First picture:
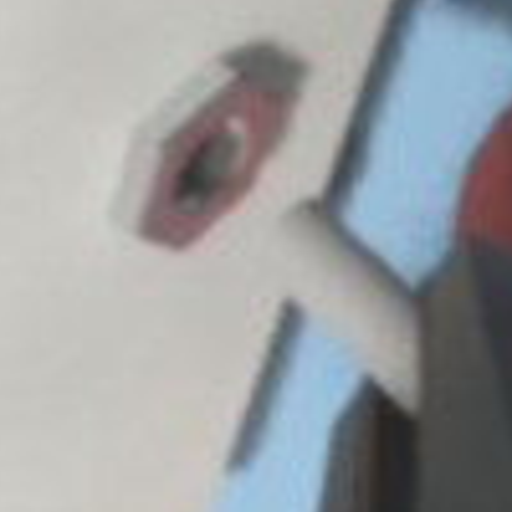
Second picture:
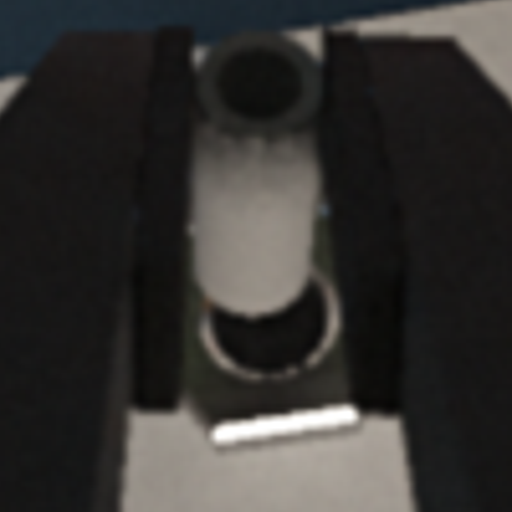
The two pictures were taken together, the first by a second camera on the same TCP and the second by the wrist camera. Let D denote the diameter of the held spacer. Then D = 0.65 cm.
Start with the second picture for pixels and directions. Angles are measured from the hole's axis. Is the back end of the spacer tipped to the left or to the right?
right

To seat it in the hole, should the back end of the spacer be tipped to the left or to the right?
left

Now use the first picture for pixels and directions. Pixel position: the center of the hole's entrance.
(210, 169)

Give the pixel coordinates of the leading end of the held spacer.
(287, 230)

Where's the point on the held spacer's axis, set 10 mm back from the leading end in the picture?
(383, 323)

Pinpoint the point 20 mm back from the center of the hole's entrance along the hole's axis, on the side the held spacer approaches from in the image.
(416, 320)

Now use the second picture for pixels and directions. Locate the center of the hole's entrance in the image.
(269, 315)

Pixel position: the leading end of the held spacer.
(251, 261)

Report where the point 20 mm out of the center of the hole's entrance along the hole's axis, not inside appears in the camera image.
(223, 142)

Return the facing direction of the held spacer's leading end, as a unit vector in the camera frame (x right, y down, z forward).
[0.02, 0.57, 0.82]

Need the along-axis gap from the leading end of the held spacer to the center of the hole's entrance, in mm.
8.1 mm

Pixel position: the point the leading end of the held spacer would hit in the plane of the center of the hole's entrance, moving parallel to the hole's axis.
(268, 324)

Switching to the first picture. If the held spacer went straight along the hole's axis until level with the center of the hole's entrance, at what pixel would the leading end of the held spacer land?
(205, 170)
